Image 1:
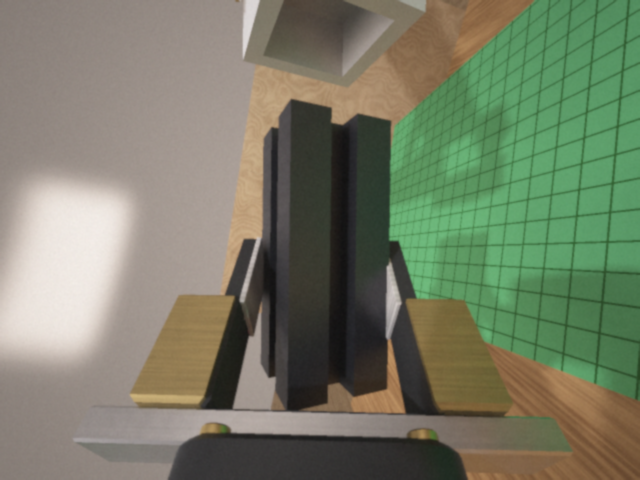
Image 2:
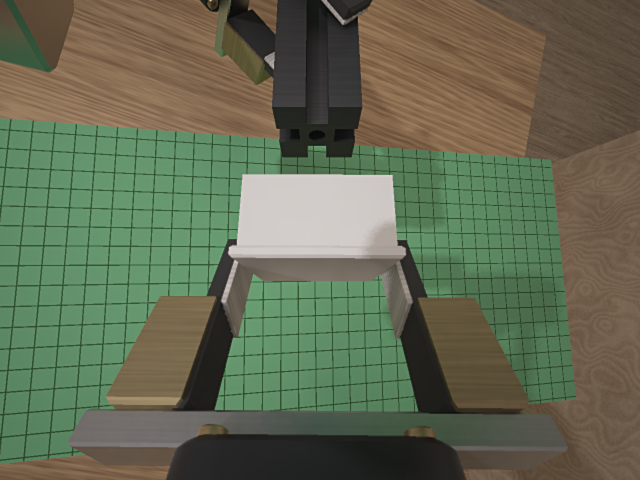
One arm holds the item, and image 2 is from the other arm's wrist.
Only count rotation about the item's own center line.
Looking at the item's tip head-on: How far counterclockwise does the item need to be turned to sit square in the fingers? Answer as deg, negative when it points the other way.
-24
